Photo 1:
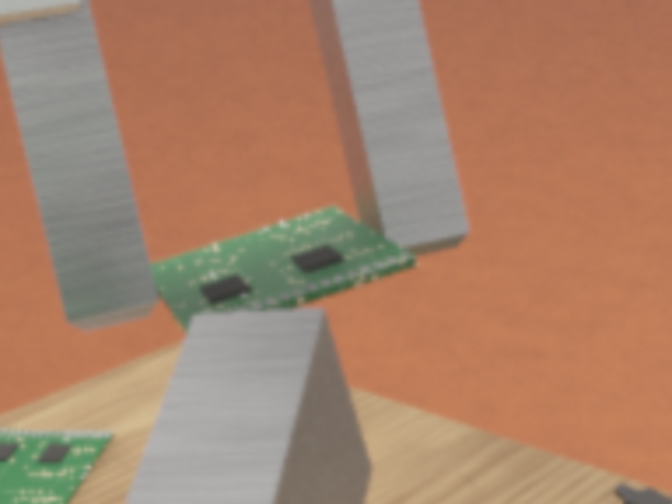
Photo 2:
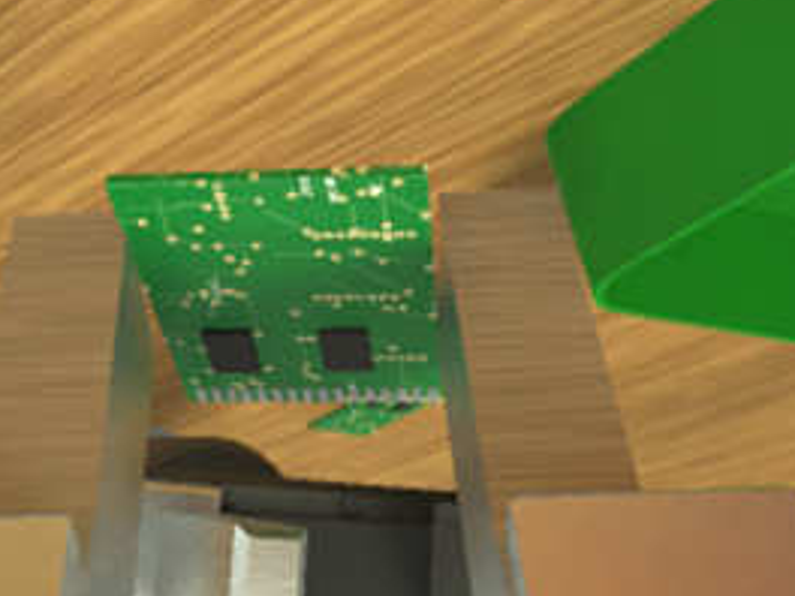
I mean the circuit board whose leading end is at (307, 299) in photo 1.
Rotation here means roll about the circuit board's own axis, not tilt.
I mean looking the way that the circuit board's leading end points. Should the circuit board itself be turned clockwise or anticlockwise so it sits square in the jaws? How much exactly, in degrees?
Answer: 5 degrees anticlockwise
